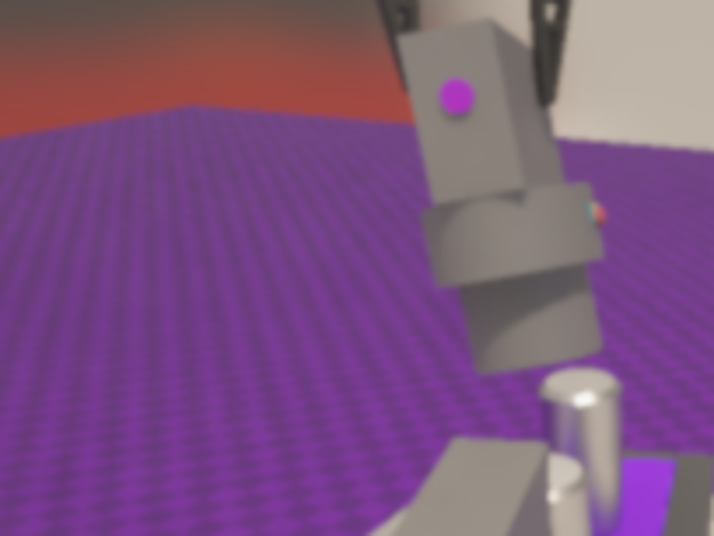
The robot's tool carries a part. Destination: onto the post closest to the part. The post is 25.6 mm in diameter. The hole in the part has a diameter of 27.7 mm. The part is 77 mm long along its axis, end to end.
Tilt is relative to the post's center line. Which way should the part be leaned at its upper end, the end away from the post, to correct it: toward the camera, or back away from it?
Toward the camera
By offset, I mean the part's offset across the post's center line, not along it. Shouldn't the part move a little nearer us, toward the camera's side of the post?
Yes
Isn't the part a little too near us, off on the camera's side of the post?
No
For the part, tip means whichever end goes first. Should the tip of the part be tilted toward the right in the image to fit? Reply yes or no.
no
